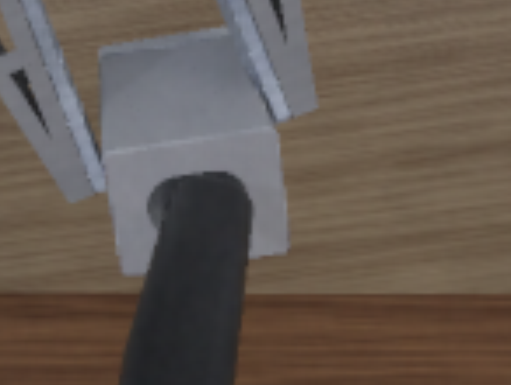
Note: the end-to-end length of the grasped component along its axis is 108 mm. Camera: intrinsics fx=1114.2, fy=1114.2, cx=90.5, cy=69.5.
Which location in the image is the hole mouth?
(198, 204)

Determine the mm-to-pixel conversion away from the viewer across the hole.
8.1

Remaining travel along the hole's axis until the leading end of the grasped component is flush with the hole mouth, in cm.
0.54 cm

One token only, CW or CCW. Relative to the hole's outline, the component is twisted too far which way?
CW

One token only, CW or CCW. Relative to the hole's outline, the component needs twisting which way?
CCW

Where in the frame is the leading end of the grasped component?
(214, 190)

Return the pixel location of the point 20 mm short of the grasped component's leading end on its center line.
(196, 276)

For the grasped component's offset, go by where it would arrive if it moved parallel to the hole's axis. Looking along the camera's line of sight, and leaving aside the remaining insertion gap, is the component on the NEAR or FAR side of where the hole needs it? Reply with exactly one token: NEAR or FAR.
NEAR

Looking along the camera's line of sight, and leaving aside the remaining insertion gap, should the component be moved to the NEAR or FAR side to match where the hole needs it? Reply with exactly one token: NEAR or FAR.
FAR

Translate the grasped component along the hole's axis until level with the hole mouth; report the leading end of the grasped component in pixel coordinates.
(208, 170)

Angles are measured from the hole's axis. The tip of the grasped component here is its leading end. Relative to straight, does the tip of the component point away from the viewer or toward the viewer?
away

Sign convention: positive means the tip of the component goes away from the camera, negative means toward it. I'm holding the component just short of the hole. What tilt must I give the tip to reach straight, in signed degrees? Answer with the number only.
-3

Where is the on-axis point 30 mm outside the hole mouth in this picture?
(231, 348)

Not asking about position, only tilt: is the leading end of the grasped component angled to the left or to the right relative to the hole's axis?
Right

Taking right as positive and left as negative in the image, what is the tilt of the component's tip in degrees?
10°

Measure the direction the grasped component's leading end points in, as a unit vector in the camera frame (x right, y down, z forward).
[0.18, -0.29, 0.94]
